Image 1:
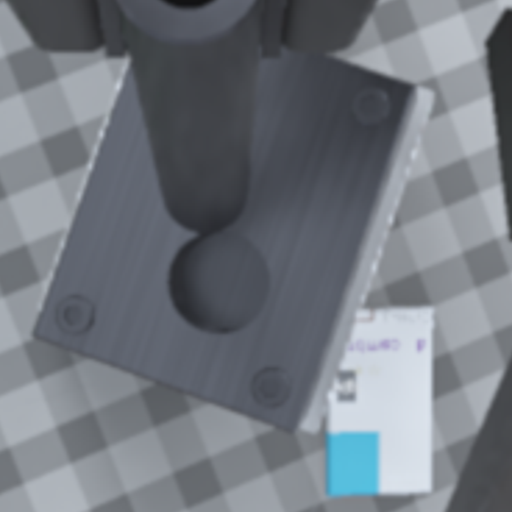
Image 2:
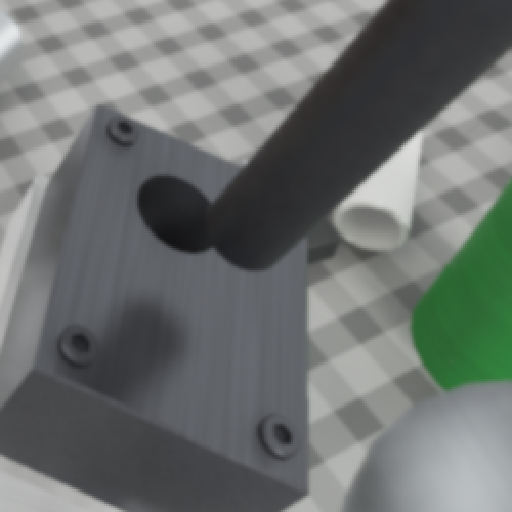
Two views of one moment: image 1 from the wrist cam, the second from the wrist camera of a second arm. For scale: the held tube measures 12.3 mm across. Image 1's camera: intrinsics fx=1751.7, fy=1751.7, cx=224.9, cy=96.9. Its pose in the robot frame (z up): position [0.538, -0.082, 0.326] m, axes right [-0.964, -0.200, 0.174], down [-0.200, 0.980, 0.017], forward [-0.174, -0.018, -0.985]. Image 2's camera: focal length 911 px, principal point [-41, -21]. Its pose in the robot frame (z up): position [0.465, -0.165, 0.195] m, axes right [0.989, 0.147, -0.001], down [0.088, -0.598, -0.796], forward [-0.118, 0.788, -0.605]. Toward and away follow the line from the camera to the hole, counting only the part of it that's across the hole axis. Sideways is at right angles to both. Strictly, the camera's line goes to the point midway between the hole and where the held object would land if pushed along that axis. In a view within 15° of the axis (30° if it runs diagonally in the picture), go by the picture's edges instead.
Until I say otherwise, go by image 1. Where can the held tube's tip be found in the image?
[205, 190]
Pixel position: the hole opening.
[218, 282]
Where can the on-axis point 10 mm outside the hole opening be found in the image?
[210, 283]
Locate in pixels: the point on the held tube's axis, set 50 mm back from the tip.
[200, 123]
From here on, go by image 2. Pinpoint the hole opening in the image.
[178, 213]
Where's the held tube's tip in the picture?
[244, 232]
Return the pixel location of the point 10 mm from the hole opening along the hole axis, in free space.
[205, 180]
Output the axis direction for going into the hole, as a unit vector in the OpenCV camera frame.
[-0.29, 0.71, 0.65]
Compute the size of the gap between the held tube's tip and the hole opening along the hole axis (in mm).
16 mm
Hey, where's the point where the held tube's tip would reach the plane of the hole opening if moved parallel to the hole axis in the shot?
[196, 283]
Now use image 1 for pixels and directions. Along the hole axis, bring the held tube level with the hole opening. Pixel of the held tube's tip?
[218, 193]
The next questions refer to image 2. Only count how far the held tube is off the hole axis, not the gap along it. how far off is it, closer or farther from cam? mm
closer, 9 mm
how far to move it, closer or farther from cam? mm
farther, 9 mm
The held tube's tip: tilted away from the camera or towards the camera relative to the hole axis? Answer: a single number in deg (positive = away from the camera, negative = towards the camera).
9
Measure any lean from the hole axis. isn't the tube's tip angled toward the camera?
no
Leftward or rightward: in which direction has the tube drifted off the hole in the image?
Rightward
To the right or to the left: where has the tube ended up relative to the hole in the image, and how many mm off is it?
To the right, 9 mm
